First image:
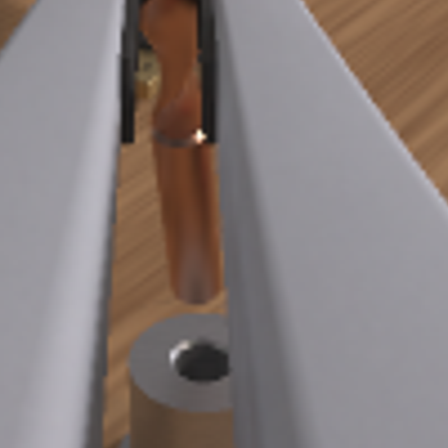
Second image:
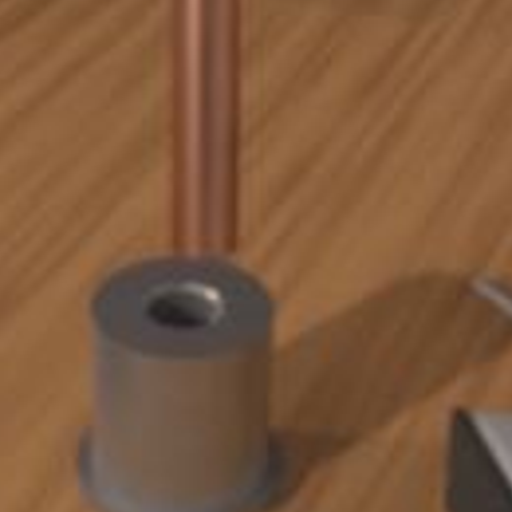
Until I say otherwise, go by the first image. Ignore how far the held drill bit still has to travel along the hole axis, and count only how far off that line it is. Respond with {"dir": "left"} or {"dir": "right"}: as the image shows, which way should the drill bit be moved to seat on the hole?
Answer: {"dir": "right"}

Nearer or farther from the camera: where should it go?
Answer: nearer

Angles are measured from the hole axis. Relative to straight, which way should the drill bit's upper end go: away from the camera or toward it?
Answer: Its upper end should go away from the camera.

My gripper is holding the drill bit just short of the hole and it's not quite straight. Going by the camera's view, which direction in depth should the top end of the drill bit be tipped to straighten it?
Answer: Away from the camera

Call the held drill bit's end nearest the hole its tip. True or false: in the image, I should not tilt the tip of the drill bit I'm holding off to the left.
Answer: False

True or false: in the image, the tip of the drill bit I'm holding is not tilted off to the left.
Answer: True

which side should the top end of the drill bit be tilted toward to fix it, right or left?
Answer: right
